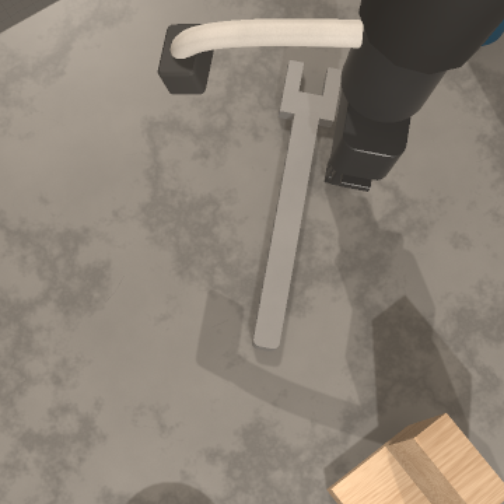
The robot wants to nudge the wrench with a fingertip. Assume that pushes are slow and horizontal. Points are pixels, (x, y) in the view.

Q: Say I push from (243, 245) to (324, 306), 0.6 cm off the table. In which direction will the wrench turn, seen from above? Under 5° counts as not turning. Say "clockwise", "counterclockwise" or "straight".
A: counterclockwise
